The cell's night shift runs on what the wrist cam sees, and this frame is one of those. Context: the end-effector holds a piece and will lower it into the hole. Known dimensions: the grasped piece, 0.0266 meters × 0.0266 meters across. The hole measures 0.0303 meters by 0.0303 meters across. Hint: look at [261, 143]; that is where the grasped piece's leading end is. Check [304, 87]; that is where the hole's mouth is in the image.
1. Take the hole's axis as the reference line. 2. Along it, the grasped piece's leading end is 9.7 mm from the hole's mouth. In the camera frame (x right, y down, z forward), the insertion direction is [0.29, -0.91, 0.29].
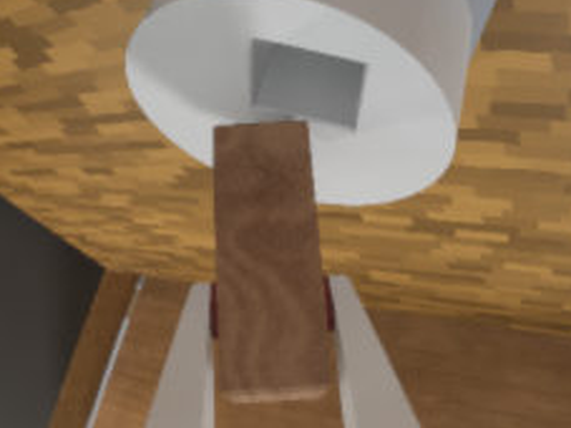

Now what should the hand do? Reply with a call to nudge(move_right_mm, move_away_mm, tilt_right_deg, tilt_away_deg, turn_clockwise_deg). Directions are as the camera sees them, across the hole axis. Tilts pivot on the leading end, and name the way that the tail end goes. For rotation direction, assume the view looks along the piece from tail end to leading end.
nudge(6.2, -20.8, -20, 2, 0)
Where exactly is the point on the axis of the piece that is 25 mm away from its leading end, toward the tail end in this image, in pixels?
[265, 220]
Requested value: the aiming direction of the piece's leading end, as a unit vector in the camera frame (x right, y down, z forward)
[-0.06, -0.96, 0.27]
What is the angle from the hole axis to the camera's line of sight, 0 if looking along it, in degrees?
53 deg
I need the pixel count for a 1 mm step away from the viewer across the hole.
2.1
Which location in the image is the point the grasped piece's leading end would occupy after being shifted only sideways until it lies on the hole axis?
[295, 114]
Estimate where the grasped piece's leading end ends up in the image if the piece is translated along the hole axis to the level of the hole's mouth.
[270, 118]
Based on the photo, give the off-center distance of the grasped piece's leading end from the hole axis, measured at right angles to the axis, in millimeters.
21.7 mm
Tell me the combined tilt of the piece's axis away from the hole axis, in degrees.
20 deg
